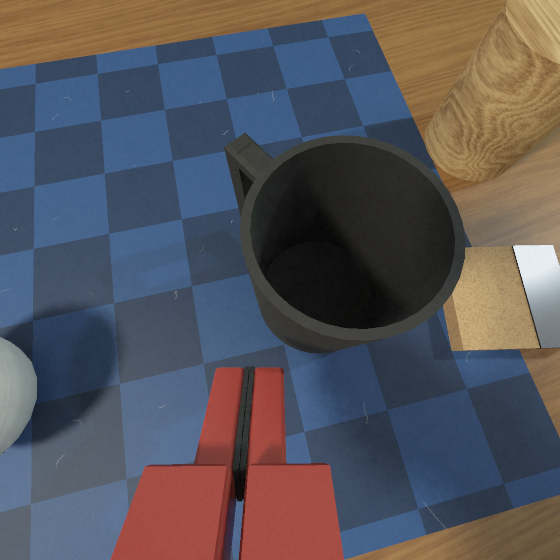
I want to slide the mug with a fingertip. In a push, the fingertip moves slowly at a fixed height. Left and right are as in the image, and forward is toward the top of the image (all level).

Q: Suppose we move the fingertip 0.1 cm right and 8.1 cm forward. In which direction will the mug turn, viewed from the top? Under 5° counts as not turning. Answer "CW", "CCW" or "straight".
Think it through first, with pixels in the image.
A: The push goes from (250, 382) to (257, 197).
In the image, it goes mostly up.
The center of mass is at (318, 265). Projected to the push's height, it's at (325, 247).
The push's line passes left of the center of mass.
Pushing up, left of the center of mass, turns it clockwise.
Answer: CW
